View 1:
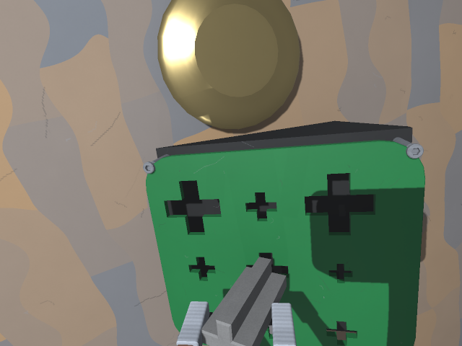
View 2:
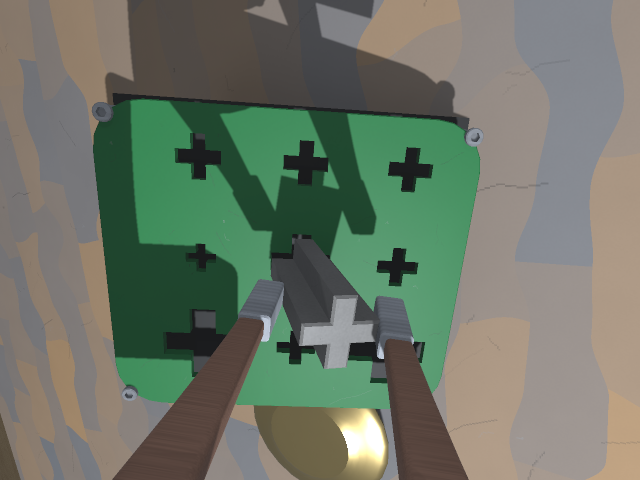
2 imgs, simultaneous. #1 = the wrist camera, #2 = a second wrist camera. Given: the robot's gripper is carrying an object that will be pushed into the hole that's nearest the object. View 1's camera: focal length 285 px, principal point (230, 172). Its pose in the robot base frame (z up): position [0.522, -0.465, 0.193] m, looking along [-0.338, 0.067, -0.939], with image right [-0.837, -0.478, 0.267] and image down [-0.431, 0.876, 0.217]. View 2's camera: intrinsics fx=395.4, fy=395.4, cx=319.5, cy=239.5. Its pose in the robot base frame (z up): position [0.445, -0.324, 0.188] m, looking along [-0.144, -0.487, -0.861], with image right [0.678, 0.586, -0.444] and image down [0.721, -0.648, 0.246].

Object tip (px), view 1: (266, 275)
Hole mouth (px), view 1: (267, 271)
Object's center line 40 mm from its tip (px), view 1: (236, 326)
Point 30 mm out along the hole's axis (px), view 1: (260, 307)
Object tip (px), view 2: (300, 266)
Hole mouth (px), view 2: (300, 262)
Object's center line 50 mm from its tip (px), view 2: (340, 332)
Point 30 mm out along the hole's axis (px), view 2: (299, 294)
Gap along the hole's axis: 0.0042 m
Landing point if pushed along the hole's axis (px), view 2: (300, 262)
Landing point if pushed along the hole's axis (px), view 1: (267, 271)
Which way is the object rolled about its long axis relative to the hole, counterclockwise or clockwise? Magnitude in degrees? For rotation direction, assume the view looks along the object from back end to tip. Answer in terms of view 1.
Clockwise, 3°
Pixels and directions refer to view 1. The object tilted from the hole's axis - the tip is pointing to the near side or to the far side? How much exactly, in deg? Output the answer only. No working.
Near side, 3°
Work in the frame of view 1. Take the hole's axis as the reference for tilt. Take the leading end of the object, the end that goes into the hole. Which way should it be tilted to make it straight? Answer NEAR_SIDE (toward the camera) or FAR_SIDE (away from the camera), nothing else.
FAR_SIDE
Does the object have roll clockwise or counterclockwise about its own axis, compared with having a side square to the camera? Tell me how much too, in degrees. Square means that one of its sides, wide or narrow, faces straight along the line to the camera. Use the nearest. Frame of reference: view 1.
Counterclockwise, 27°
